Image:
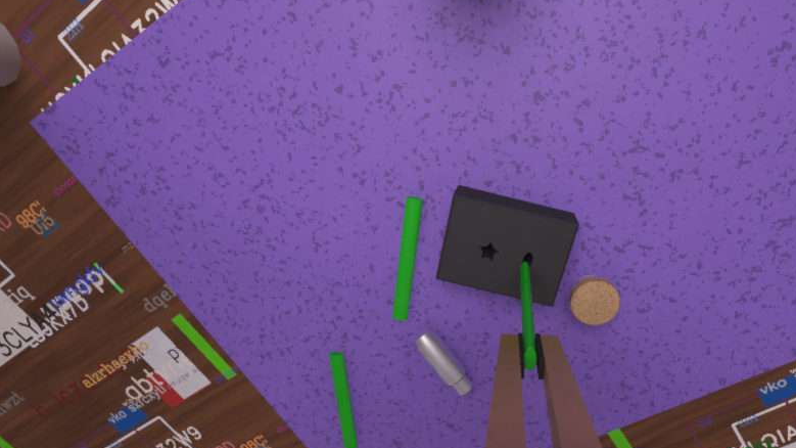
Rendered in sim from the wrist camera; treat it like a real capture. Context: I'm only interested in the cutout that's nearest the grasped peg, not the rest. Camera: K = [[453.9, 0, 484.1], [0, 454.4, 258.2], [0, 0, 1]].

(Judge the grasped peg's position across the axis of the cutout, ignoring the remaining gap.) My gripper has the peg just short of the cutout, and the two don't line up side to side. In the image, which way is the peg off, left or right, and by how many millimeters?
Left, 1.9 mm
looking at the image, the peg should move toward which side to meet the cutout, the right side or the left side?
the right side
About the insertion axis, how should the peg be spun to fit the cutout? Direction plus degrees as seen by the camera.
CW 12.8°
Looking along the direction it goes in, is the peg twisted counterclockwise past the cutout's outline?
Yes.
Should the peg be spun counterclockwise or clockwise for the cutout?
Clockwise
